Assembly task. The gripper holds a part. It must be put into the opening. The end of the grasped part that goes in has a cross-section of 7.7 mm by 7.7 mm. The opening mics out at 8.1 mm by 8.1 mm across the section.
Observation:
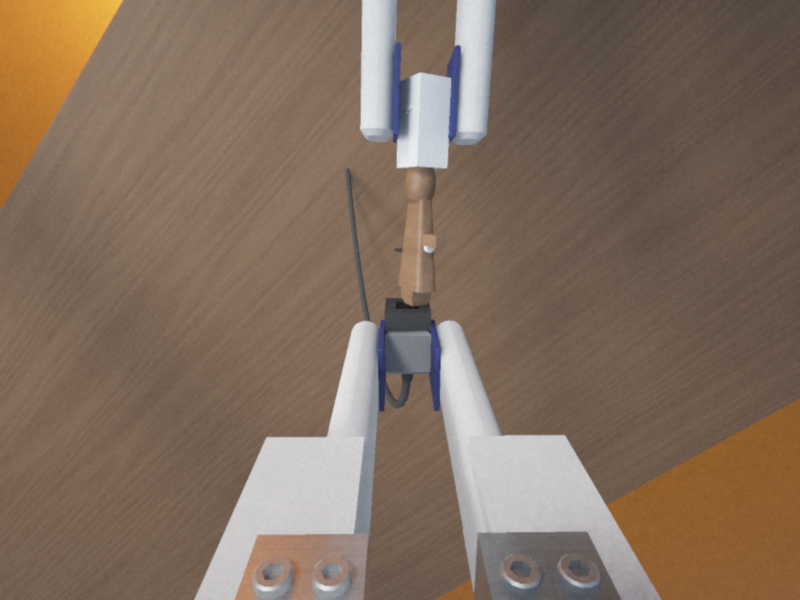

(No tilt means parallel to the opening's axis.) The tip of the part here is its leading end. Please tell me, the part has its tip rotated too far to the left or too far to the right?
Too far to the left.

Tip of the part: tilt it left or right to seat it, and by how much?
Right by 2°

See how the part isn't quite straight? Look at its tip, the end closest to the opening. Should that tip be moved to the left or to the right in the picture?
Right

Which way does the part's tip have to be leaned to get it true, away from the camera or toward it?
Away

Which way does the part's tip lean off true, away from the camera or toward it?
Toward

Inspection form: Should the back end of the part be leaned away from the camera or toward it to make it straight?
The back end should be leaned 7° toward the camera.

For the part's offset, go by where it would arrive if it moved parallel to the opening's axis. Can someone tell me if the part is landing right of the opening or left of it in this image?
It's landing right of it.
